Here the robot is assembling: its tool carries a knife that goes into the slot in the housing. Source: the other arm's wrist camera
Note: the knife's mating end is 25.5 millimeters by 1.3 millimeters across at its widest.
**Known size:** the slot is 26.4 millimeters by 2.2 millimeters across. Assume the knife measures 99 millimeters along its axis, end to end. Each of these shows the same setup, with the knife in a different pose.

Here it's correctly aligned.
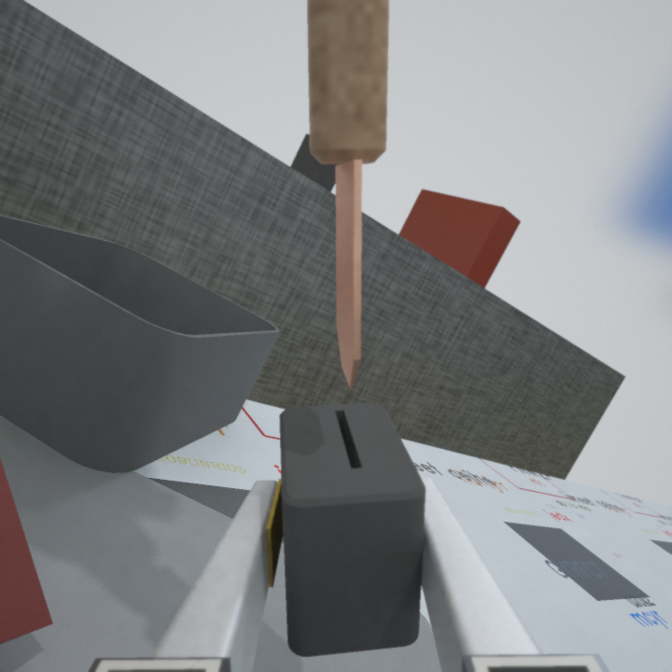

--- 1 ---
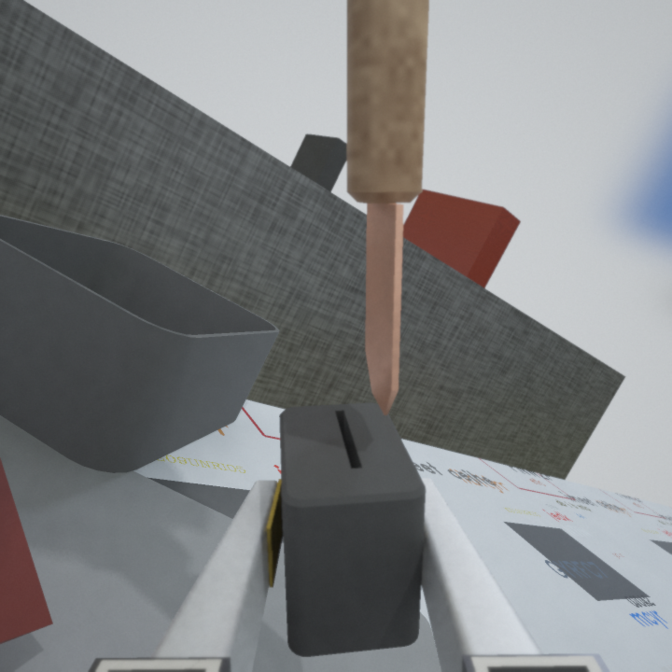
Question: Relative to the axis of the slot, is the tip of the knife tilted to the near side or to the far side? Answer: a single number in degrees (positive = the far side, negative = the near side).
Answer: 0

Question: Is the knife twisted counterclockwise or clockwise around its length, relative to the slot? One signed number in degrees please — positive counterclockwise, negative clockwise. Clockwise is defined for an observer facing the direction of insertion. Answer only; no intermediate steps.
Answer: 1

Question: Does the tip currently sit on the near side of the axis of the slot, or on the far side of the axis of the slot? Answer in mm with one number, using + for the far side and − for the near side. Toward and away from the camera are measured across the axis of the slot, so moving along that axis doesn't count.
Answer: 3

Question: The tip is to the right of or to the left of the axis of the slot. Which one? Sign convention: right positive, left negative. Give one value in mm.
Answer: 7

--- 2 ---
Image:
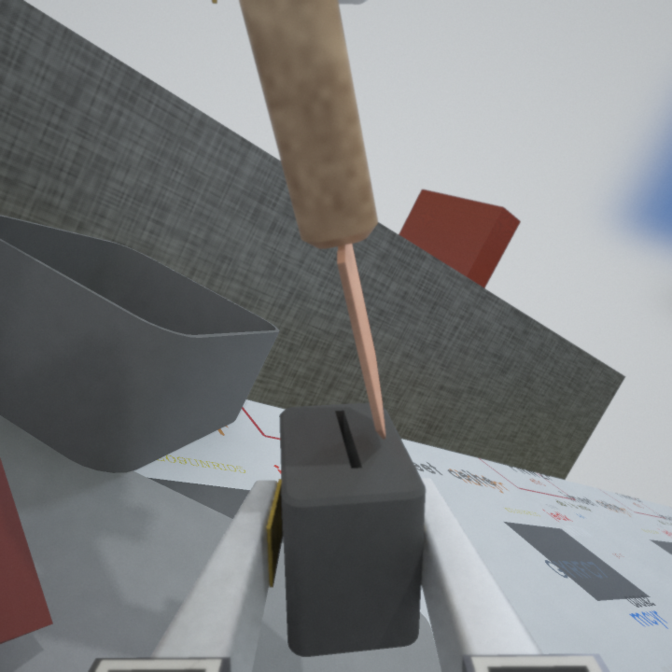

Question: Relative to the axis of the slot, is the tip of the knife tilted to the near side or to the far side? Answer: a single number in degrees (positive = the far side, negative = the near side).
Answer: 15

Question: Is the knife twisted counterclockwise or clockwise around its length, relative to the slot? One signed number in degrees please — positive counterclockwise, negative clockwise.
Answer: -9

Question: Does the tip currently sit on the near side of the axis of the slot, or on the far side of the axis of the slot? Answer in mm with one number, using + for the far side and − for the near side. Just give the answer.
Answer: 2

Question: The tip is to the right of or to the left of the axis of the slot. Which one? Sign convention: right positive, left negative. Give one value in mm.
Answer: 7

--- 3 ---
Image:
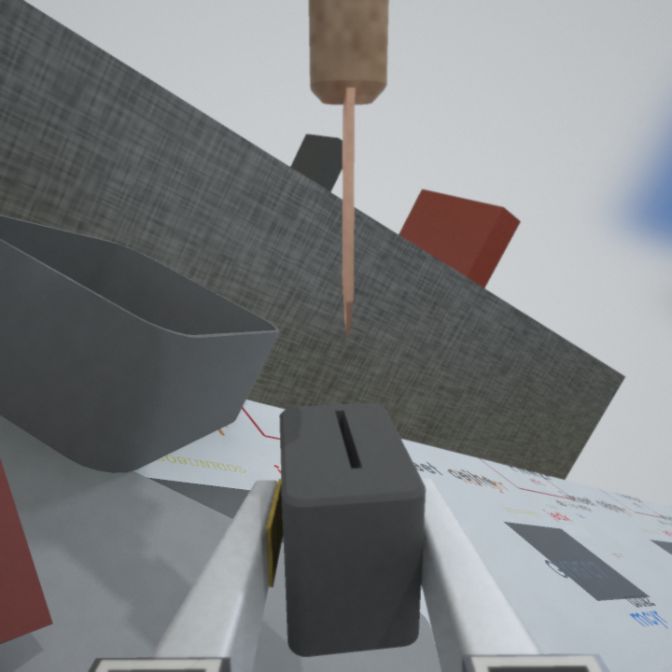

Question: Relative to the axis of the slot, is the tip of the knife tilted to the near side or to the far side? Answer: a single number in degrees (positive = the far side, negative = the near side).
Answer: 0

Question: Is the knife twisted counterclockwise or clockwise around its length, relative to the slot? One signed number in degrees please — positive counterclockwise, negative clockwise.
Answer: -6

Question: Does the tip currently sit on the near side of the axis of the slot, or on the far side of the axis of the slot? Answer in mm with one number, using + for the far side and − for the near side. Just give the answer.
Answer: 0

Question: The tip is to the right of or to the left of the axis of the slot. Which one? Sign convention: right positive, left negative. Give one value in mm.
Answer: 0

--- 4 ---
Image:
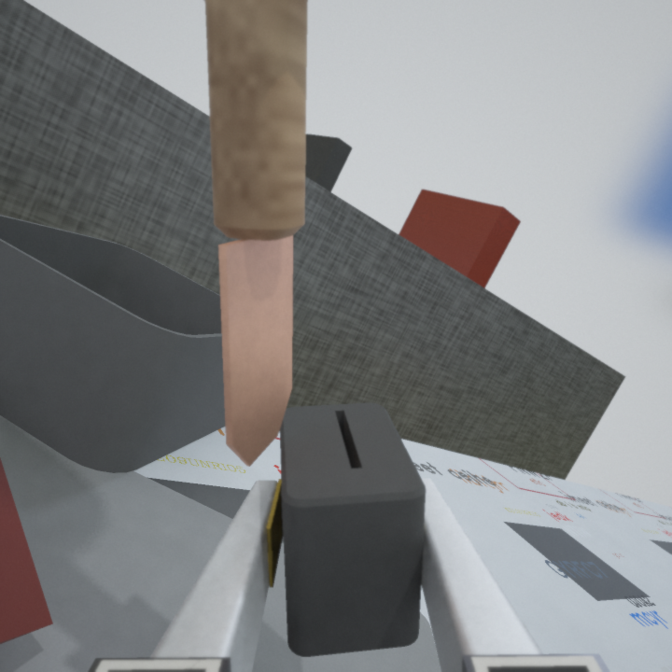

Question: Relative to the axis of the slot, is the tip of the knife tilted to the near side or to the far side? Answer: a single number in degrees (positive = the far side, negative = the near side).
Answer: 2

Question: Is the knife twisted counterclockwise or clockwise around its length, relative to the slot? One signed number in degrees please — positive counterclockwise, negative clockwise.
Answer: -25

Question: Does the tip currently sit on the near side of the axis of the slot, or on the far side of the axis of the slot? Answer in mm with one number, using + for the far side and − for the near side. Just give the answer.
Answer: -7

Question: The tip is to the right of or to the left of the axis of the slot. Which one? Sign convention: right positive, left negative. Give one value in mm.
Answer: -17

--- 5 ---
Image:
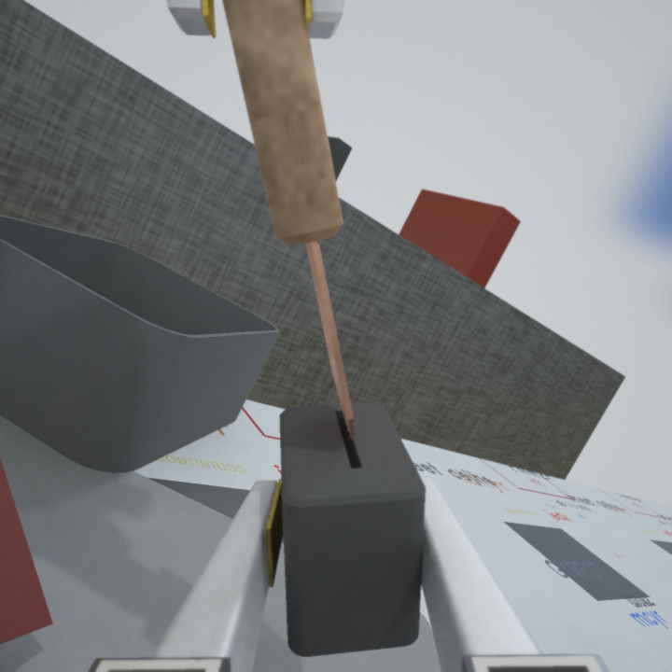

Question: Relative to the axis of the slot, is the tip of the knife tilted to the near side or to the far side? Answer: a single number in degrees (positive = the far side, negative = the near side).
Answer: 2

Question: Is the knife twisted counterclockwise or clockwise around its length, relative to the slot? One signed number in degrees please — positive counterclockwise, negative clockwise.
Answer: 0

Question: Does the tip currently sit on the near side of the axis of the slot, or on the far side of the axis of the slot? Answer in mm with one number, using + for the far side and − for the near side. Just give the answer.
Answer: 4

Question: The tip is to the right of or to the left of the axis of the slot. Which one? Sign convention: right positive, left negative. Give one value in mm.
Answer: 0

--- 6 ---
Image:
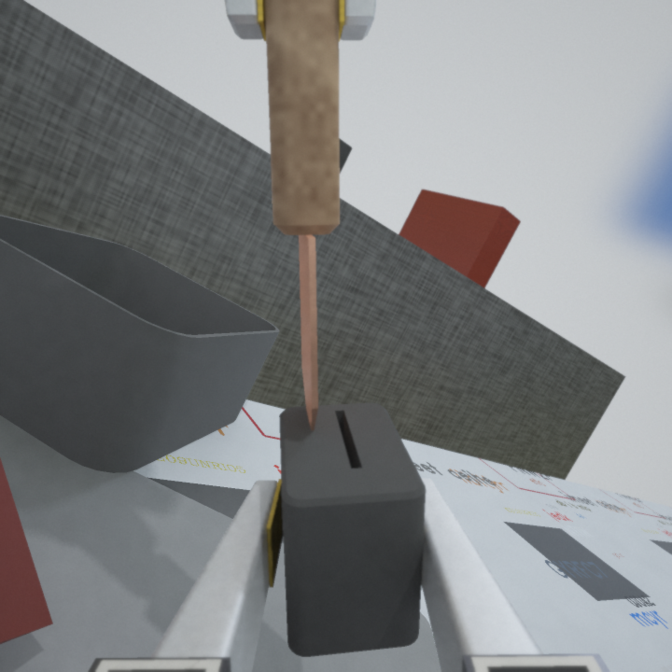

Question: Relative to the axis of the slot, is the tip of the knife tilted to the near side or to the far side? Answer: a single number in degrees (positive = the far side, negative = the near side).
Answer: 0

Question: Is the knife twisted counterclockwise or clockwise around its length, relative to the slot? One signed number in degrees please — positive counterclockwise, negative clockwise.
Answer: 1

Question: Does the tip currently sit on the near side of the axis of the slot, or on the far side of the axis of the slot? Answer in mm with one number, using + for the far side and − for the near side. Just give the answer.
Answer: 9

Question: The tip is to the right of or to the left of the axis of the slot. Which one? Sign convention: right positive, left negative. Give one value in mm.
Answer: -8

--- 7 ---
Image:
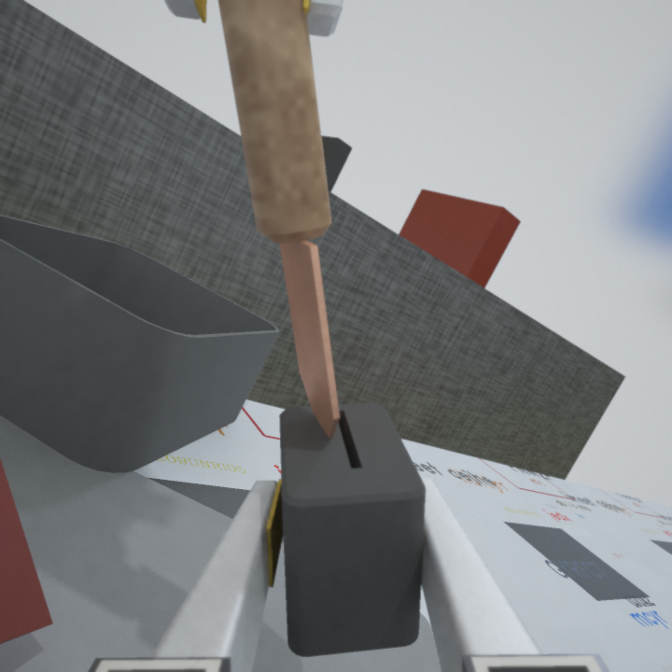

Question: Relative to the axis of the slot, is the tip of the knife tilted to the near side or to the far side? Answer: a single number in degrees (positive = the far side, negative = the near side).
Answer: 4

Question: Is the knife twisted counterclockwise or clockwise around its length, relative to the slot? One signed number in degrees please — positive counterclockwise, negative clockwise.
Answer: 12

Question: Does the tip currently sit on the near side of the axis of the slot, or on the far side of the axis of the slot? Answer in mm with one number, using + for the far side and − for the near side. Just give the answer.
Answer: 5

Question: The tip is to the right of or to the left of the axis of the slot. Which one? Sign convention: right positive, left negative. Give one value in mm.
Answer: -5
